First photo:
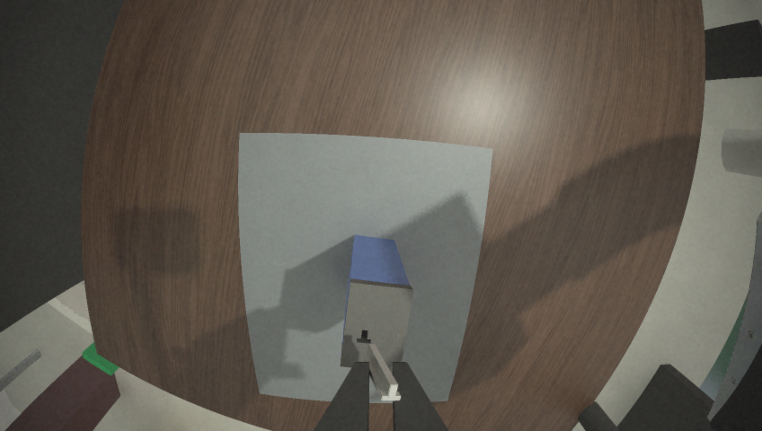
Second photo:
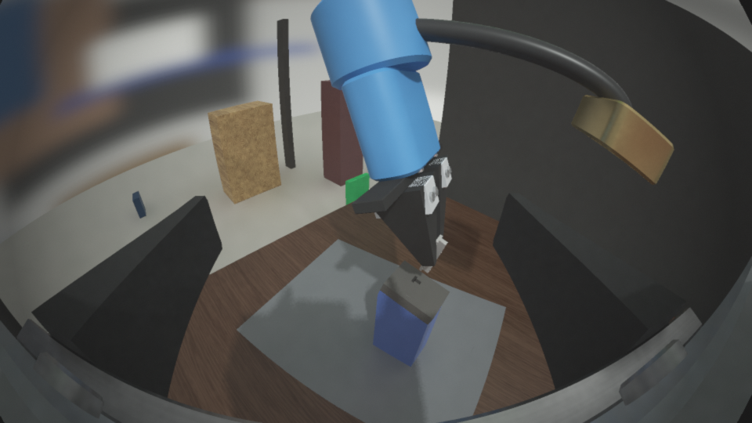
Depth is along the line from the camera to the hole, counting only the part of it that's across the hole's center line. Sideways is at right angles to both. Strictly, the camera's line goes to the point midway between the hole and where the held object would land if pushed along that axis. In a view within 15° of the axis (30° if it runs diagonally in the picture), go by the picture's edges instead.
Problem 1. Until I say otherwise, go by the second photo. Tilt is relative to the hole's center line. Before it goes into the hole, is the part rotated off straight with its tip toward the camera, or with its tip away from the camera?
It's rotated with its tip away from the camera.
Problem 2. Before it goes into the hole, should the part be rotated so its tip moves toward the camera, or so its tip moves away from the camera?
It should be rotated so its tip moves toward the camera.
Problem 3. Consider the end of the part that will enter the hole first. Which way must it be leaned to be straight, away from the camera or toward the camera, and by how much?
Toward the camera, 8.4°
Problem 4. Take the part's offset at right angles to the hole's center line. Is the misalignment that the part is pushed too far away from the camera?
No
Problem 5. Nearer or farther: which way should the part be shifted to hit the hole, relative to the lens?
Farther
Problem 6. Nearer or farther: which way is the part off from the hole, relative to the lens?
Nearer
